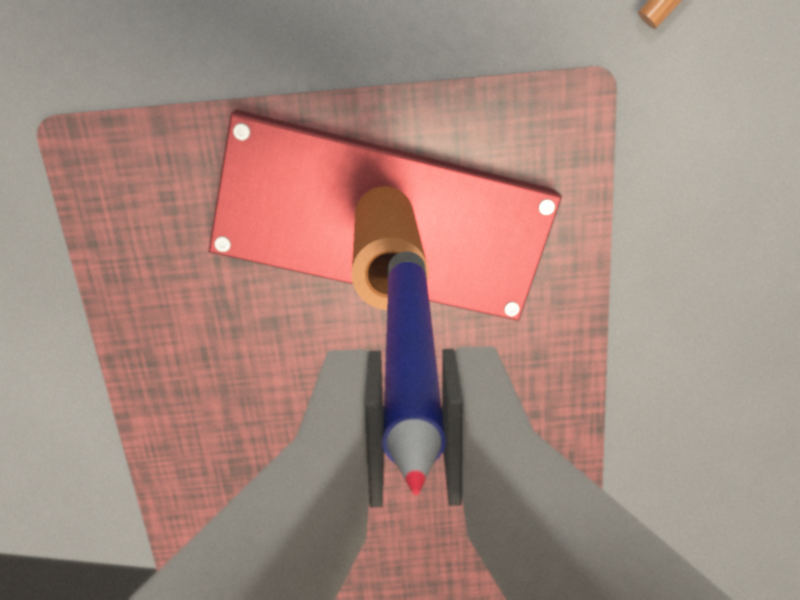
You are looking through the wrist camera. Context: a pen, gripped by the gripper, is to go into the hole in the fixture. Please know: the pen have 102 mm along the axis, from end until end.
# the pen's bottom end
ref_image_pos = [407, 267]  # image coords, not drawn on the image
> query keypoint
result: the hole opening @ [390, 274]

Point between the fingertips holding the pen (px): [412, 397]
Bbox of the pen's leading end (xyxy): [392, 253, 421, 281]
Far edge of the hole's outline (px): [393, 295]
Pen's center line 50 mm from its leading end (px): [410, 343]
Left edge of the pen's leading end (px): [392, 269]
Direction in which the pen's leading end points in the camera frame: [0.00, -0.37, 0.93]
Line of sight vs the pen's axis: 19 degrees
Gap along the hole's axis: 15 mm
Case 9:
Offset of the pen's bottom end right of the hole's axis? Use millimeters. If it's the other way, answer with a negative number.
5
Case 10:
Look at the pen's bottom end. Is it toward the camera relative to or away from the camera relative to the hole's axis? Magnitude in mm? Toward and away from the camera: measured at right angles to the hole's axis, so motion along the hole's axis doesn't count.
Toward, 7 mm
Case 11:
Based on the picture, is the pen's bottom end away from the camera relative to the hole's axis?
No
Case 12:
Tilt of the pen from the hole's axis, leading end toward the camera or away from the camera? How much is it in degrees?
Away, 1 degree
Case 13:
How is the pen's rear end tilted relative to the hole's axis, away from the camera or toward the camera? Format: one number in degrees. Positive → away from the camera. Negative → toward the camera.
-1
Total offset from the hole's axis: 9 mm
